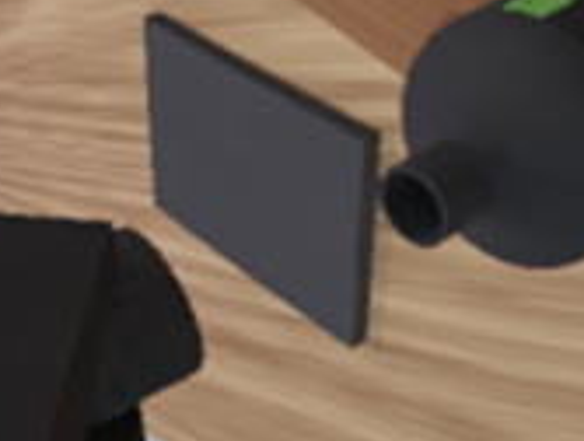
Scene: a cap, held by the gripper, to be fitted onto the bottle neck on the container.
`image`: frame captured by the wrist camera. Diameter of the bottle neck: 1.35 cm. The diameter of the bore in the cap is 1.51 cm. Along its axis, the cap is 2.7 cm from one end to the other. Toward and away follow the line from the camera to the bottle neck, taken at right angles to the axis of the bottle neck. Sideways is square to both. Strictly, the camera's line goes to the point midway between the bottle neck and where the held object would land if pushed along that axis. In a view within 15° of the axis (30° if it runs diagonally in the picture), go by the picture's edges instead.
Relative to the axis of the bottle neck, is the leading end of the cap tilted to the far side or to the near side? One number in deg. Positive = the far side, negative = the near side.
-5

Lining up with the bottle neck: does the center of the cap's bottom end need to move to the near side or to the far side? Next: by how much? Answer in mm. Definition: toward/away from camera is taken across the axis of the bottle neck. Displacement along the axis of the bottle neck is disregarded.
near side, 1.9 mm
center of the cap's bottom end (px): (158, 300)
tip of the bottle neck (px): (412, 208)
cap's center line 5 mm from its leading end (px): (123, 316)
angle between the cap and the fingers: 48°
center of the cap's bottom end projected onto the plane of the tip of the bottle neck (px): (384, 178)
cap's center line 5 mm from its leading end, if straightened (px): (124, 317)
